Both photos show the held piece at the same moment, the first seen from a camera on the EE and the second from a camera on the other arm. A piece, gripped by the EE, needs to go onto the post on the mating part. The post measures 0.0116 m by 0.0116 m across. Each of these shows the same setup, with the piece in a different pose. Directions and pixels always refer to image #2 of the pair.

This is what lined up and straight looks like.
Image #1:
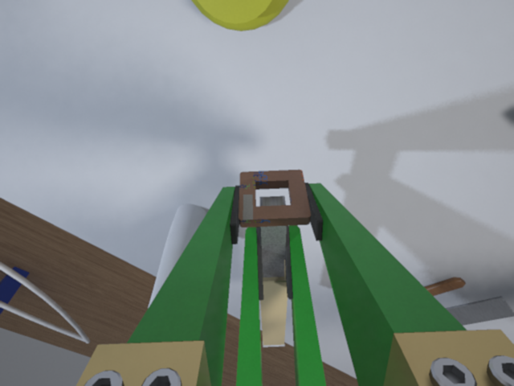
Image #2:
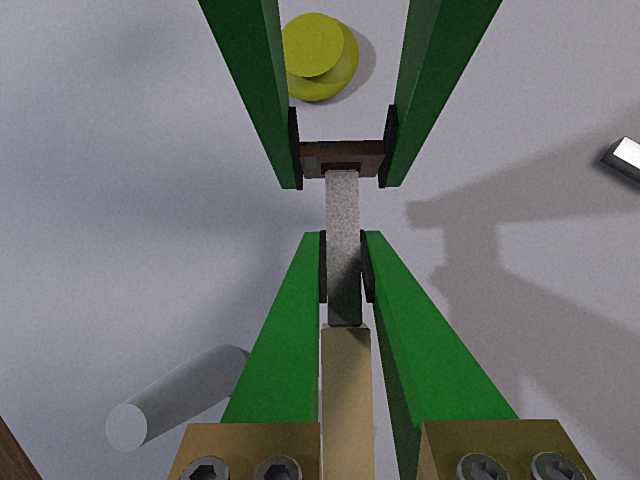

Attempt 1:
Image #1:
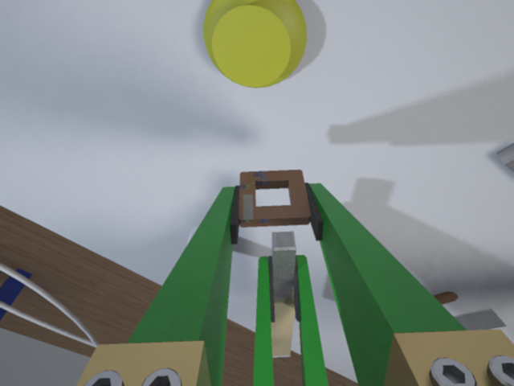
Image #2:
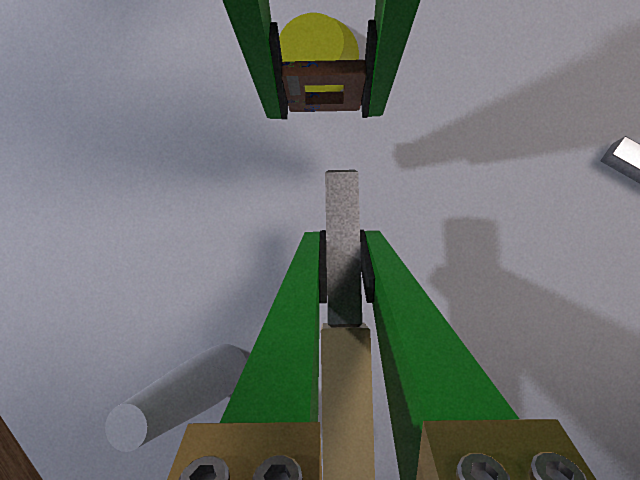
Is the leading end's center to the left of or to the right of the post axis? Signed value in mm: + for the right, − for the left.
-5.5

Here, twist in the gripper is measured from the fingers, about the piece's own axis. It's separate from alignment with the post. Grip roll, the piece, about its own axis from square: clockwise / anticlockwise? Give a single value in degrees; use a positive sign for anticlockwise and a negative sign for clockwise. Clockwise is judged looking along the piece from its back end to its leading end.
0

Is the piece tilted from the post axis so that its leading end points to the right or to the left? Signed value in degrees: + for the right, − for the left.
0

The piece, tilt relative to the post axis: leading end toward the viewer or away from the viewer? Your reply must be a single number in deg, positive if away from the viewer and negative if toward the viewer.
0

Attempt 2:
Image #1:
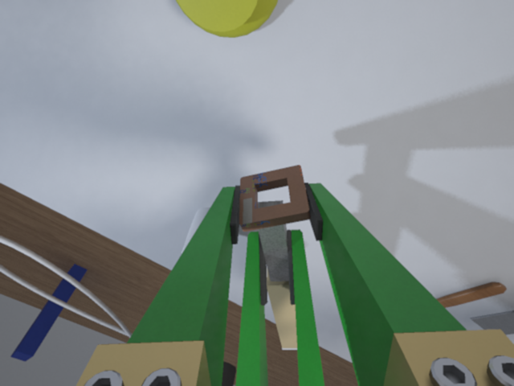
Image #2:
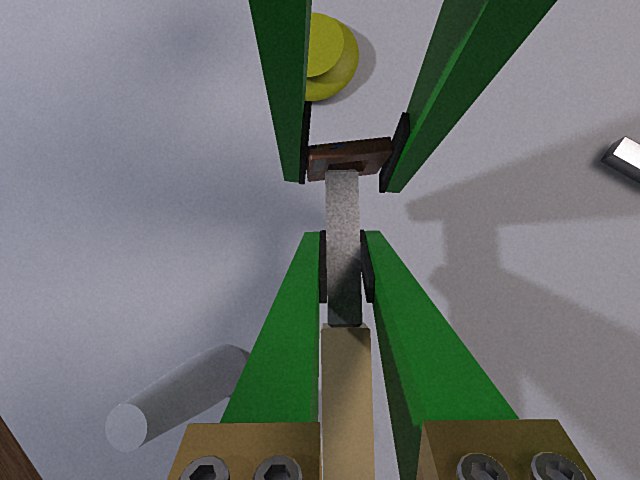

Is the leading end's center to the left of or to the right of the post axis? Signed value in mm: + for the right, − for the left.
2.2

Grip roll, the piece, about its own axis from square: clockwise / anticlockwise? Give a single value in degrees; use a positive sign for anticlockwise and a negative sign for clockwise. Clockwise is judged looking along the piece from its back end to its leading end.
0

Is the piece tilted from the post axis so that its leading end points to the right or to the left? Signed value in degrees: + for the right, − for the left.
7

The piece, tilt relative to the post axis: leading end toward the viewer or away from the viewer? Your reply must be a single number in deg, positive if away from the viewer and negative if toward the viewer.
1
